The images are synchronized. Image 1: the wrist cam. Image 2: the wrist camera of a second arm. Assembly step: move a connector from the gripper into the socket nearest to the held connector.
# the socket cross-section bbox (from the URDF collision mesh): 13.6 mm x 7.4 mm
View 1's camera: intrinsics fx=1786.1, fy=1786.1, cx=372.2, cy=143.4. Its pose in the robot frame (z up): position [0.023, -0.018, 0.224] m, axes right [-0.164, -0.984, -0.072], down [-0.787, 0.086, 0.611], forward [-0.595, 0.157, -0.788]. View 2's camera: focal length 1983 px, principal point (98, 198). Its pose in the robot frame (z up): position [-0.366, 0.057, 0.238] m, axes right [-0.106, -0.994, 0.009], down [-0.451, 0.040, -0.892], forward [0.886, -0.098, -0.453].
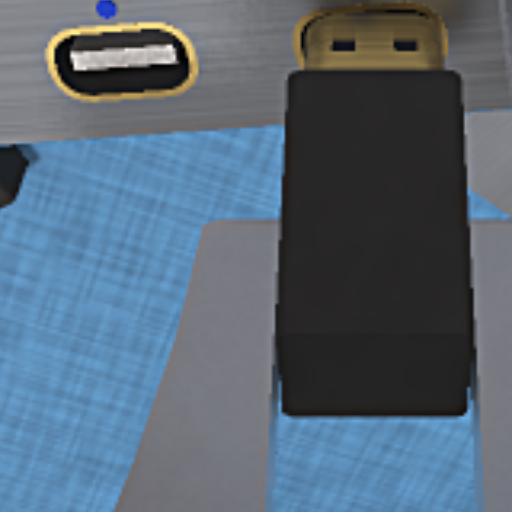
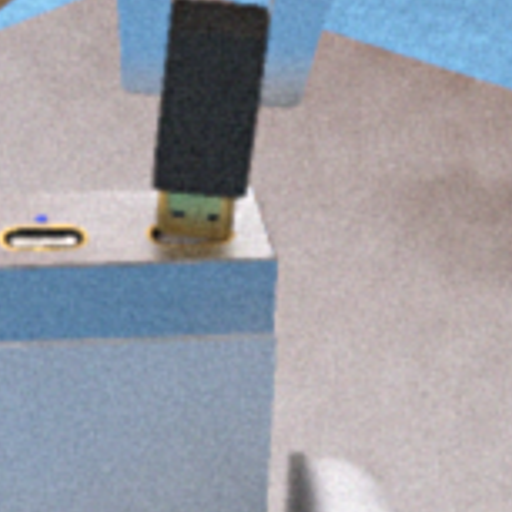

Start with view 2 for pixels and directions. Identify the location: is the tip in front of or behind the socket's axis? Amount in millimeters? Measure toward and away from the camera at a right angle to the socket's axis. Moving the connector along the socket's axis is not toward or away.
Behind, 1.0 mm
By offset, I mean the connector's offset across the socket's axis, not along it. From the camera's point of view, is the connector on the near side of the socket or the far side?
The far side.
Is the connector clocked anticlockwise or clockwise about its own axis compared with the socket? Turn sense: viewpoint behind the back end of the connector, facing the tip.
Clockwise
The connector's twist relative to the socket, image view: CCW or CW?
CW
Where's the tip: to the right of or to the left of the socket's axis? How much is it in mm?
Right, 0.5 mm
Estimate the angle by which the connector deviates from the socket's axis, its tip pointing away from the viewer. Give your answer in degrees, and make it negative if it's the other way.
7
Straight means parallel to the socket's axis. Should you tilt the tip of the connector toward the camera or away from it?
toward
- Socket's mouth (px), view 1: (370, 43)
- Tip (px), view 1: (374, 40)
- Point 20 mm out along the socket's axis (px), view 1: (353, 171)
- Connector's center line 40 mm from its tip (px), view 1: (374, 370)
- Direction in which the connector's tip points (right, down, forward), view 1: [0.00, -0.71, 0.71]
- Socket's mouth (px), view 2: (190, 233)
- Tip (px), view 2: (193, 226)
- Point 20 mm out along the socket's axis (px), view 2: (194, 126)
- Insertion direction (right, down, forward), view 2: [-0.01, 0.89, 0.45]
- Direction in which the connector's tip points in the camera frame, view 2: [-0.07, 0.82, 0.56]
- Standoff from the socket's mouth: 0.9 mm
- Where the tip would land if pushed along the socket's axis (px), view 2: (193, 230)
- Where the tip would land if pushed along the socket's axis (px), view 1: (375, 35)
